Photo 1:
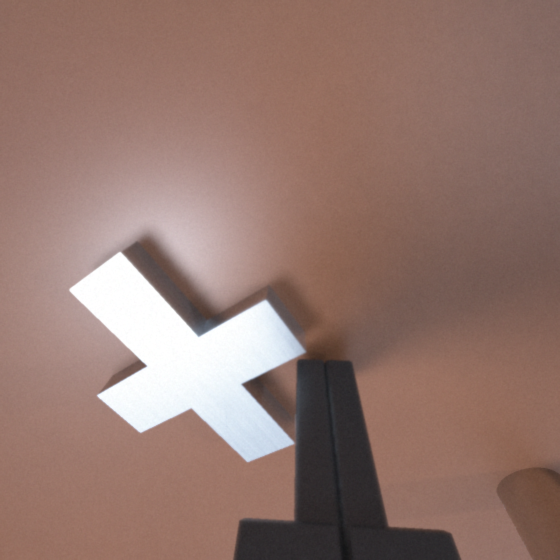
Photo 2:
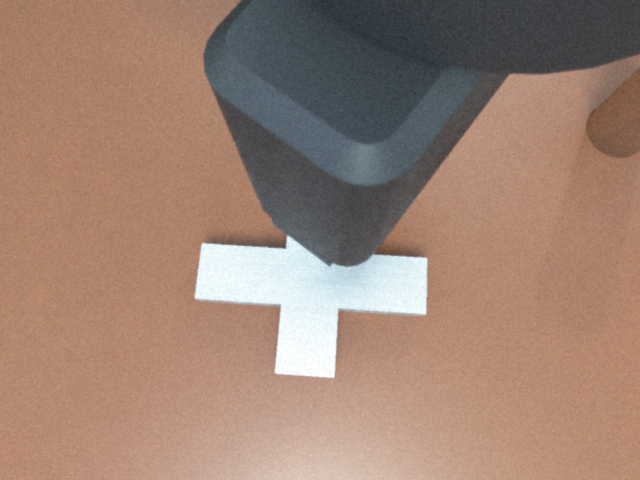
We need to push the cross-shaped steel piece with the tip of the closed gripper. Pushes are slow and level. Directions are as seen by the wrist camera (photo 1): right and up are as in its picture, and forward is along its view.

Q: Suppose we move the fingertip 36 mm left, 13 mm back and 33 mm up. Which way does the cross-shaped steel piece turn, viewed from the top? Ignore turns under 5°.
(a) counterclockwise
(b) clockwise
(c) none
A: a

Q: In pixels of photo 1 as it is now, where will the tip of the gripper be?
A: (216, 281)
